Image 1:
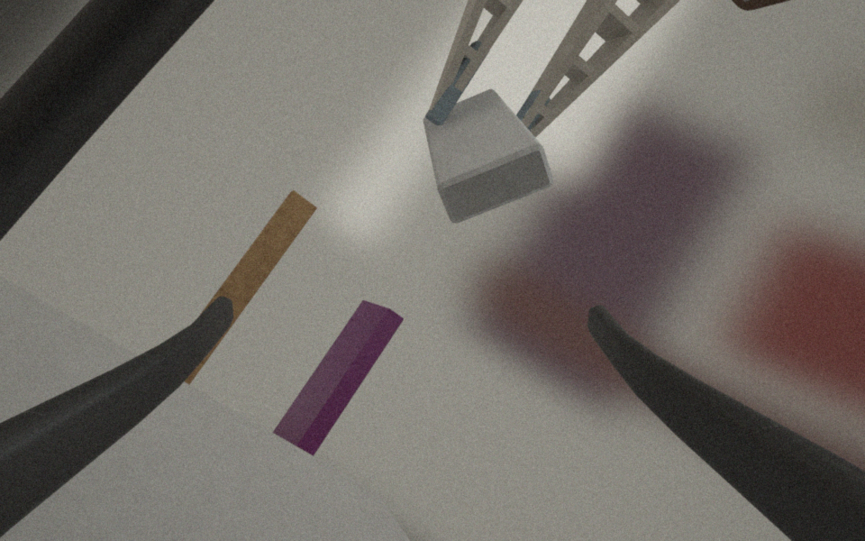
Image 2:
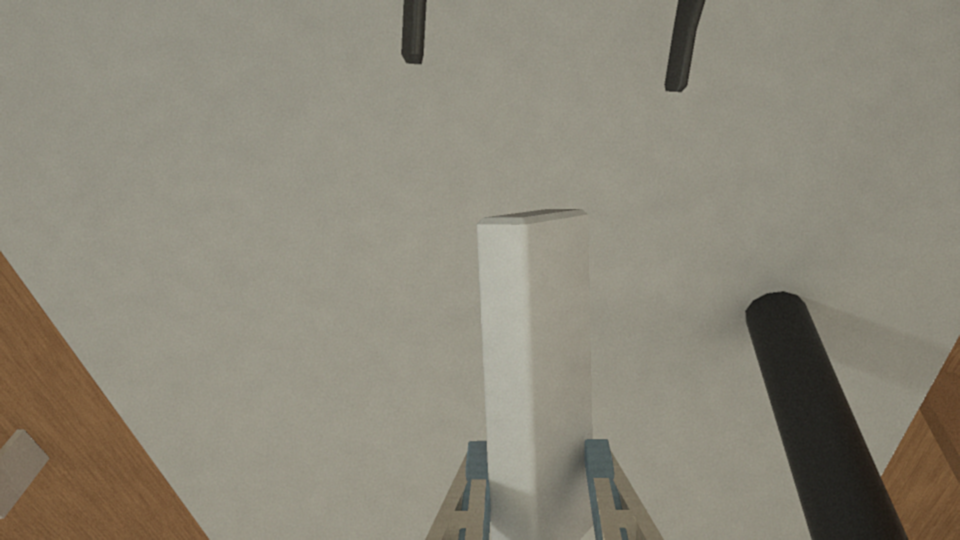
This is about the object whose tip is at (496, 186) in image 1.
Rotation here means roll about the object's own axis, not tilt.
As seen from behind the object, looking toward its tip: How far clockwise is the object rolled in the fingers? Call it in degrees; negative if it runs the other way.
-32
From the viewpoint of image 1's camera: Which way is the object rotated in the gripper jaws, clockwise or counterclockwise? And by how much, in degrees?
32° clockwise
